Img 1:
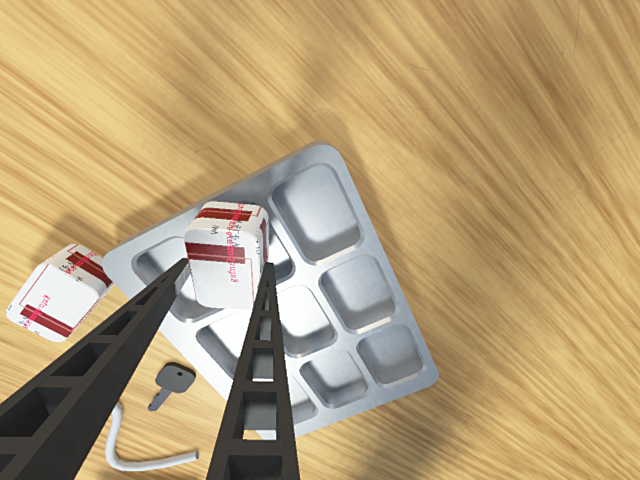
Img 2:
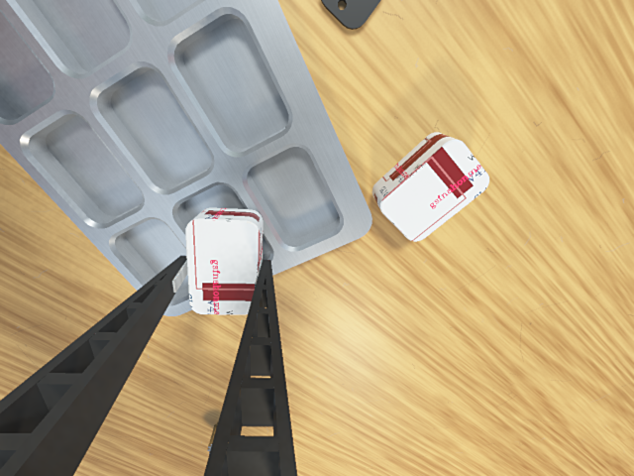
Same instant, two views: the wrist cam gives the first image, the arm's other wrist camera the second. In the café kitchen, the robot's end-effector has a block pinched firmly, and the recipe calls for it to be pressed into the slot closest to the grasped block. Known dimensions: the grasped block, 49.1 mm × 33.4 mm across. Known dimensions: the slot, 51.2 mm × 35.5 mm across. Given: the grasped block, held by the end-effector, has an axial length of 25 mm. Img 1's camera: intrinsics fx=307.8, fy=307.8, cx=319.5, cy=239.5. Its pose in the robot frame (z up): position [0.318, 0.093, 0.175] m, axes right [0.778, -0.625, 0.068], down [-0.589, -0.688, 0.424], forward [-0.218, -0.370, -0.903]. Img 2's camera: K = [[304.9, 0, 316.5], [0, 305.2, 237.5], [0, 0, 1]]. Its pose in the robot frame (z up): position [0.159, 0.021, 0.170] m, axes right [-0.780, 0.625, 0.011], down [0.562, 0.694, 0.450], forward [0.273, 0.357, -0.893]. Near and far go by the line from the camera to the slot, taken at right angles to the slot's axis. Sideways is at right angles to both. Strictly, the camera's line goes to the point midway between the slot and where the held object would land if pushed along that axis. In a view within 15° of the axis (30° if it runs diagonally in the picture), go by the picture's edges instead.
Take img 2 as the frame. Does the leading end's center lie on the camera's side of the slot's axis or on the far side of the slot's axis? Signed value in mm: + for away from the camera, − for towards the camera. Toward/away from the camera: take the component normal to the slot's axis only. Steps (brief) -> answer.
Img 2: leading end at (231, 251), slot at (224, 234)
Img 1: leading end at (238, 243), slot at (248, 251)
Let g be the gap along the axis, d the offset away from img 2's camera, and s the offset to the right in img 2
s ≈ 7.6 mm
In img 2 it looks 6.3 mm out along the axis: 0.51 g + 0.86 d - 0.04 s = 6.3
In img 1 it looks -2.9 mm out along the axis: 0.48 g - 0.86 d - 0.16 s = -2.9
Solving: g = 5.0 mm, d = 4.7 mm
=> 4.7

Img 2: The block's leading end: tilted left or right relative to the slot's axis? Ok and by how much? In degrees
0 deg

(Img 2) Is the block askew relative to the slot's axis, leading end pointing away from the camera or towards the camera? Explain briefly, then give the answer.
If it were straight, the block would be seen about 33° from end-on
It's seen about 22° from end-on
Its tail end leans 33 - 22 = 11° towards the camera, so its leading end points away from the camera
=> away

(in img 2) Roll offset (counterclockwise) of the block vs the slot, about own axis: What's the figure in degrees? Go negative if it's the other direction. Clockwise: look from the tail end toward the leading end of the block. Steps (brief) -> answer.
Across its leading end, its midline runs from (201, 250) to (261, 252)
Matched to the slot, that would run from (206, 264) to (257, 238)
So it's rolled about 31° clockwise
=> -31

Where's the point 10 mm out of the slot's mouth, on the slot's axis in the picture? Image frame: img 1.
(246, 260)

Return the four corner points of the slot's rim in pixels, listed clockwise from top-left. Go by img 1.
(195, 228), (251, 199), (297, 272), (245, 296)

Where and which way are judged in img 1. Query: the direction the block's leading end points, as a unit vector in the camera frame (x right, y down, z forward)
[0.03, -0.56, 0.83]

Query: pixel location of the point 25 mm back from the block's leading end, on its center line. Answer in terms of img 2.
(223, 269)

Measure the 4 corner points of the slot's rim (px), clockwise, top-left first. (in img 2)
(170, 209), (226, 180), (275, 258), (223, 280)

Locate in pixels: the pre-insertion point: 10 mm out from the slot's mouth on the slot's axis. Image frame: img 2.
(220, 243)

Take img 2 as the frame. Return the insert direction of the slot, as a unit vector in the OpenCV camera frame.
[-0.01, -0.45, 0.89]

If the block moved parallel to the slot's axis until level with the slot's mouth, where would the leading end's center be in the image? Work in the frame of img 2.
(234, 247)

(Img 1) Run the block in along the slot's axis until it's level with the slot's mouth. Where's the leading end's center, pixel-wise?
(239, 239)

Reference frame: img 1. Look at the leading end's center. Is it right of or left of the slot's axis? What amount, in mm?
left, 6.9 mm

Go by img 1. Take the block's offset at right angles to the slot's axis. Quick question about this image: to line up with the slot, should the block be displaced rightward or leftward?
It should be displaced rightward.
